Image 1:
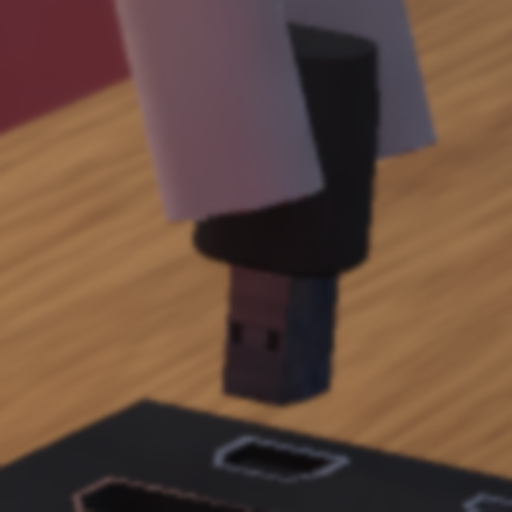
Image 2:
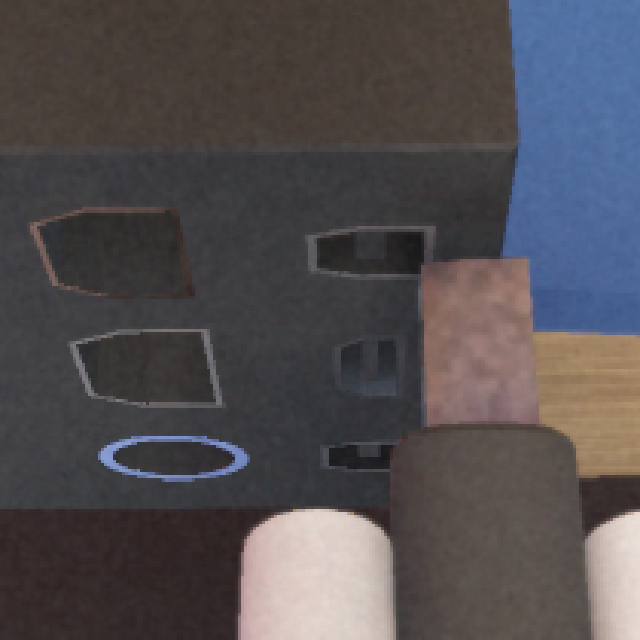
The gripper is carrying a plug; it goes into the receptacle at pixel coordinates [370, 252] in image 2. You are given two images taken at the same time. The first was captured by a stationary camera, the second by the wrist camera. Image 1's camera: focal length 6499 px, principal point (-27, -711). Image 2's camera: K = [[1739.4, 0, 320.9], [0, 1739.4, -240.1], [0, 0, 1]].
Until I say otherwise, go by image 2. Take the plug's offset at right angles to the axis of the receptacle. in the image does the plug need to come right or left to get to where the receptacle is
left
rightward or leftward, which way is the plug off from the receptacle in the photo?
rightward
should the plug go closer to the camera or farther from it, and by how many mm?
farther from the camera, 3.9 mm
